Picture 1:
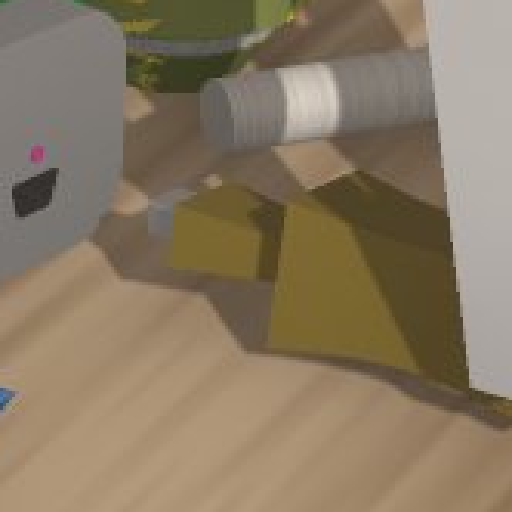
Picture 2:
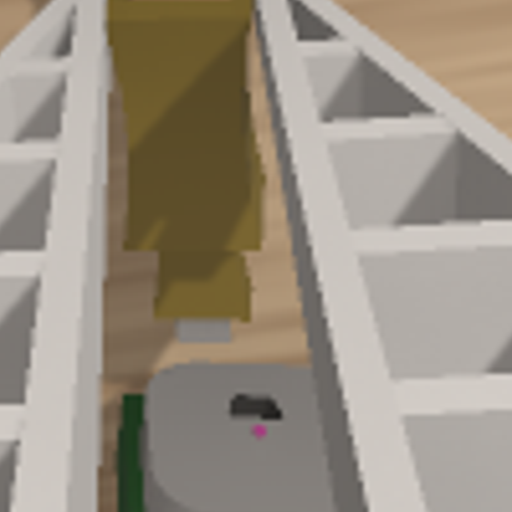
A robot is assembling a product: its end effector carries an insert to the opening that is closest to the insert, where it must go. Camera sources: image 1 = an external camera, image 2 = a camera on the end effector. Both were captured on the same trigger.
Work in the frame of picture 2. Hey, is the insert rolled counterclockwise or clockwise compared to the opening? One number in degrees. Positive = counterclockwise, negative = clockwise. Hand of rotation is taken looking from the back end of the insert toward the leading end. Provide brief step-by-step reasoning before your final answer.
Across its leading end, its midline runs from (178, 332) to (232, 333)
Matched to the opening, that would run from (178, 335) to (232, 330)
So it's rolled about 9° clockwise
=> -9

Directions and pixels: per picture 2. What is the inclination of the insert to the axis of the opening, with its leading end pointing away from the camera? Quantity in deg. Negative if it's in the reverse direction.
2

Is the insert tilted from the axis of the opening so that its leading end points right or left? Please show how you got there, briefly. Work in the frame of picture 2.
Leading end at (205, 332)
30 mm back along its center line: (192, 149)
If it were straight, that would be at (230, 147)
The difference has a component of 36.4 px left
At about 7.66 px/mm, that's 36.4 / 7.66 = 4.8 mm
Its back end leans asin(4.8 / 30) = 9° that way, so its leading end points right
=> right

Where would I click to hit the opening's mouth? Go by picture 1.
(34, 194)

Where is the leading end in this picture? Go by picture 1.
(161, 211)

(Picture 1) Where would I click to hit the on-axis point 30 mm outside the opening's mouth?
(235, 278)

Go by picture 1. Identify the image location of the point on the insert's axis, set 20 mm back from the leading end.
(312, 256)

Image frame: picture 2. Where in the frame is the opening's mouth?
(254, 406)

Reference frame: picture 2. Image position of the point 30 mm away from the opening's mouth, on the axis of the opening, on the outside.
(282, 232)

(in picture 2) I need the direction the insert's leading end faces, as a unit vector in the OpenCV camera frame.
[0.07, 0.90, 0.42]

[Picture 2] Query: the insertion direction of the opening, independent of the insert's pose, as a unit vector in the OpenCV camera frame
[-0.09, 0.91, 0.41]

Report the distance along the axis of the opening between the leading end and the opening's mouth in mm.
12.1 mm

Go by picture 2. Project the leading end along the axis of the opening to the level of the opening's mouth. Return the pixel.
(195, 400)

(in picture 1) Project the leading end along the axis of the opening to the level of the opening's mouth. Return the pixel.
(82, 179)
